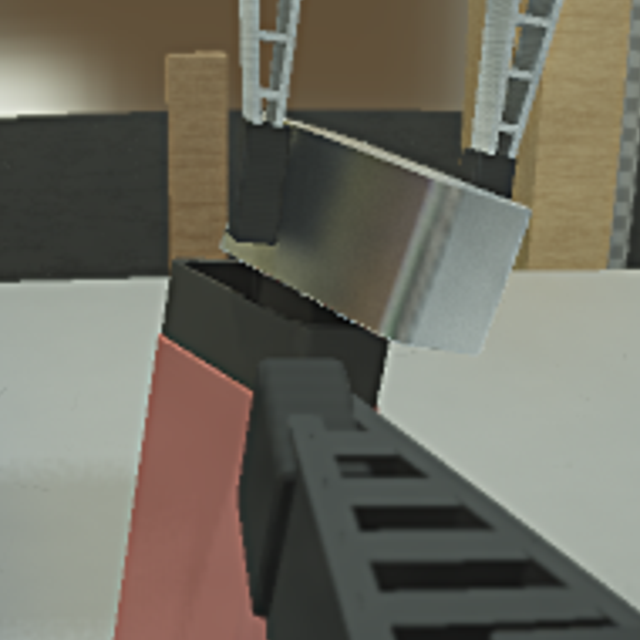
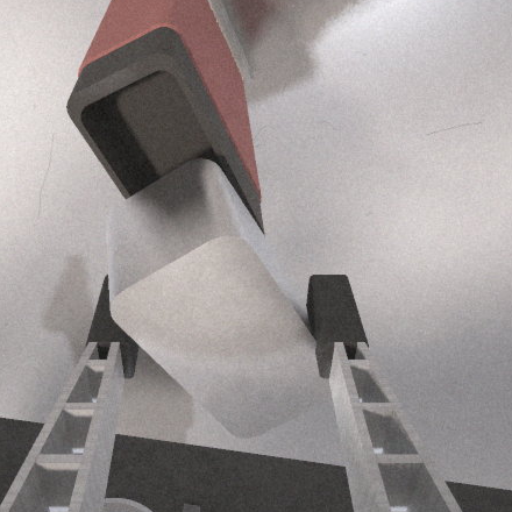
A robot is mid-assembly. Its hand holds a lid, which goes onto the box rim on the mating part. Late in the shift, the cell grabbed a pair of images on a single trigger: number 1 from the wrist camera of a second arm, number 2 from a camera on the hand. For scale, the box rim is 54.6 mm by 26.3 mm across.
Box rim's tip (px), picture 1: (277, 290)
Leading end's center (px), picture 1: (345, 298)
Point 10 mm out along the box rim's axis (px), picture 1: (285, 247)
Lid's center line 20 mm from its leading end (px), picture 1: (376, 206)
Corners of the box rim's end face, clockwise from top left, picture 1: (165, 257), (256, 259), (401, 327), (303, 329)
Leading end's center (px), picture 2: (214, 267)
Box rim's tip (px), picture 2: (174, 179)
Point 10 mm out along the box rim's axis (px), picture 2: (172, 202)
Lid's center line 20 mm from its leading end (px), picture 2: (230, 320)
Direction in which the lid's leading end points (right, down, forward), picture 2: [-0.18, -0.62, 0.77]
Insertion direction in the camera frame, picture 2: [-0.03, -0.64, 0.77]
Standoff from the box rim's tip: 5.4 mm
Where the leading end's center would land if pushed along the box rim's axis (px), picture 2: (214, 254)
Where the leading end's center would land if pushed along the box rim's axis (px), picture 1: (340, 323)

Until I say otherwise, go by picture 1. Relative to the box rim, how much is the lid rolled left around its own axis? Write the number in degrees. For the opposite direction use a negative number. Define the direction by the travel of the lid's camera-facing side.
-4

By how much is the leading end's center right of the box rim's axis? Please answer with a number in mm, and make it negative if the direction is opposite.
14.5

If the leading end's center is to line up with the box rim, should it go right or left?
Left

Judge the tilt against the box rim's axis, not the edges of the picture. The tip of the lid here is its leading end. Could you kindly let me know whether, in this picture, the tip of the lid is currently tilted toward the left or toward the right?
The tip is tilted toward the left.

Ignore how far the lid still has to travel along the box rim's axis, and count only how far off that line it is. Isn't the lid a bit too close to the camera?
Yes

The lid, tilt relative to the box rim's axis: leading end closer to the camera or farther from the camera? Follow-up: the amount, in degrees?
3° closer

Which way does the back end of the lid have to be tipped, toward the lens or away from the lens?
Toward the lens

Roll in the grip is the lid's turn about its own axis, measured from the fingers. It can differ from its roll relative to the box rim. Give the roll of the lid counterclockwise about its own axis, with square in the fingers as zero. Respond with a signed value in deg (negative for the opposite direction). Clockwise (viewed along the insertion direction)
29
